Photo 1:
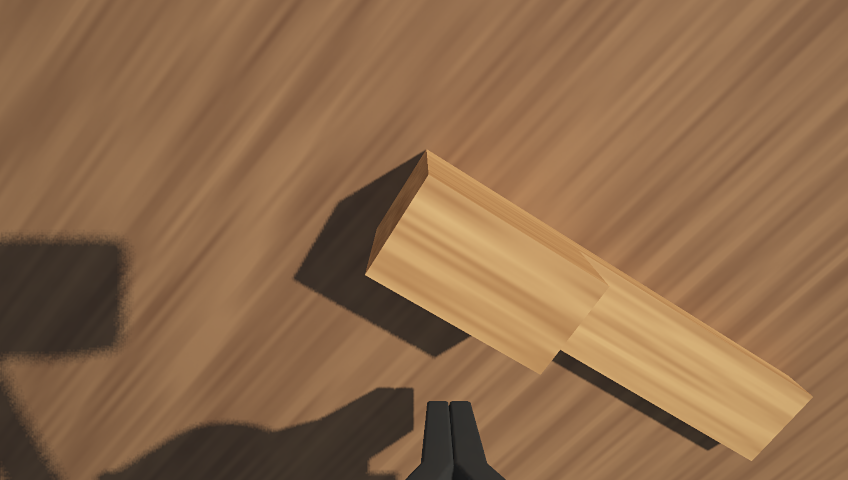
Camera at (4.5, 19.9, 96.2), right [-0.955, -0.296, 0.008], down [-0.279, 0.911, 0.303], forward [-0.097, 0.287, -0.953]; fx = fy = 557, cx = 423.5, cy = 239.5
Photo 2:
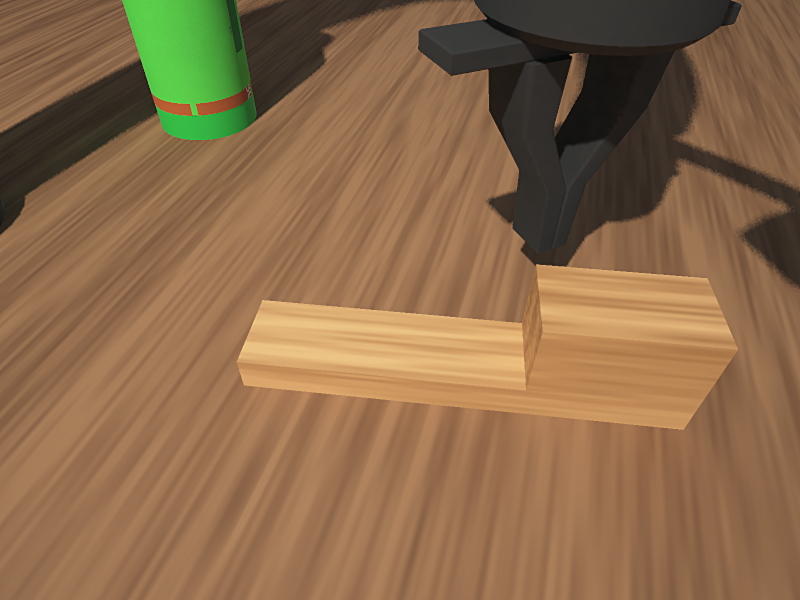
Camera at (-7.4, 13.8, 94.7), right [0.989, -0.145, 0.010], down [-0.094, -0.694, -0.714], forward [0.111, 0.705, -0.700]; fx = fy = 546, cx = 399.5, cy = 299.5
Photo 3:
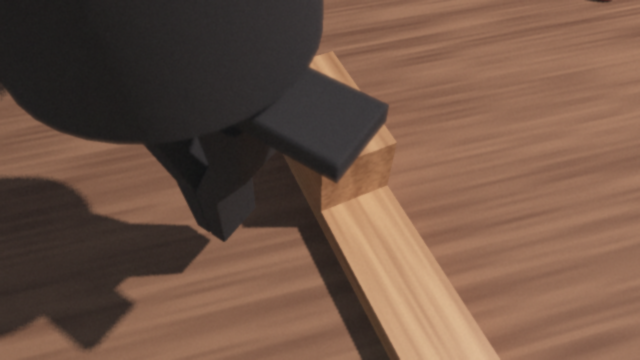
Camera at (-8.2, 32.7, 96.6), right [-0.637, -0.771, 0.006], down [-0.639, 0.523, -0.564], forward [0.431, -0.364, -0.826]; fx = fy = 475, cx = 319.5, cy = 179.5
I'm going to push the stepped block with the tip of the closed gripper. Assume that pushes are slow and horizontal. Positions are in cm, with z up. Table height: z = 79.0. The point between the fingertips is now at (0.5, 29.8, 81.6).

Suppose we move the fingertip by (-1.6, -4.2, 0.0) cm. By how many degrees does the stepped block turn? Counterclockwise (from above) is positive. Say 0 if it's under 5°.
0

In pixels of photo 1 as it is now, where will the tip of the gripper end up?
(544, 321)
